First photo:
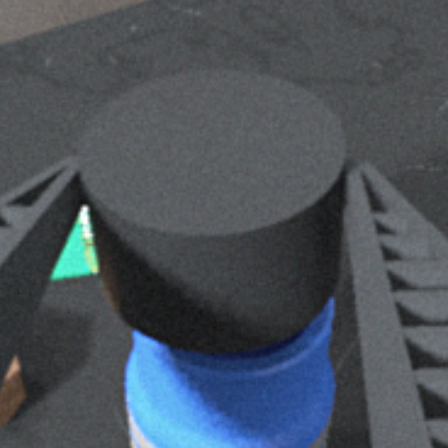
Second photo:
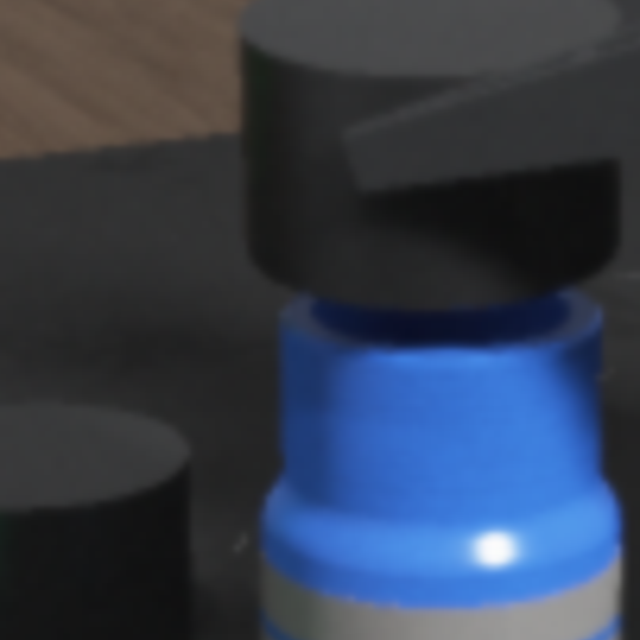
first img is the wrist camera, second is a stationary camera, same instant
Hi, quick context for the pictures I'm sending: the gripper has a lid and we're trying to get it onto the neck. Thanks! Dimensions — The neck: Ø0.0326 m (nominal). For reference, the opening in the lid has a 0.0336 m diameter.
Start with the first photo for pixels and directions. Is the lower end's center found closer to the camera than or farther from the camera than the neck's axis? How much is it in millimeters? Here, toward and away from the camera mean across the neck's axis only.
0.4 mm farther

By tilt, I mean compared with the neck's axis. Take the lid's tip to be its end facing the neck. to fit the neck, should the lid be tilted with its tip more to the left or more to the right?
left
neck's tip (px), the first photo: (233, 296)
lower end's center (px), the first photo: (219, 262)
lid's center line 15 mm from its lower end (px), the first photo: (214, 190)
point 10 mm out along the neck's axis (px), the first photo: (234, 253)
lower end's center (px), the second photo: (433, 245)
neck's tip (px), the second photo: (441, 309)
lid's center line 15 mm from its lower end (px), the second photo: (430, 103)
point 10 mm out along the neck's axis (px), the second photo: (441, 215)
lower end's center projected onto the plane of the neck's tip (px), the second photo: (433, 316)
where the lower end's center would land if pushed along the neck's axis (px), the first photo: (218, 294)
